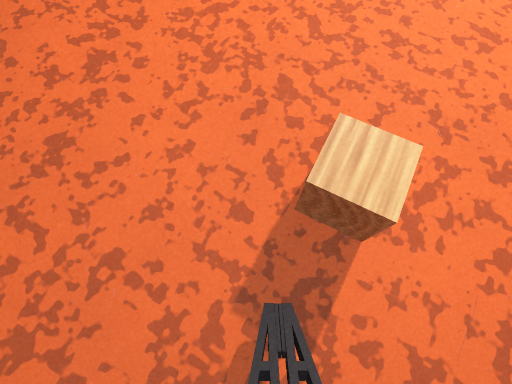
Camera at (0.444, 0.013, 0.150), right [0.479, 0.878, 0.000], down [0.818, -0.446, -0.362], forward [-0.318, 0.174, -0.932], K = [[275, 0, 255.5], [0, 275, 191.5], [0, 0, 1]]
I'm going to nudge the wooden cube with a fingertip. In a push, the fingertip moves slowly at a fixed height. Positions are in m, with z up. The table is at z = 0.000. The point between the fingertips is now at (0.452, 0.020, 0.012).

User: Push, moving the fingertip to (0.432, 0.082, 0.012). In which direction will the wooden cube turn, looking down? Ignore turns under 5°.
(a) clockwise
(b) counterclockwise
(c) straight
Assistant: b
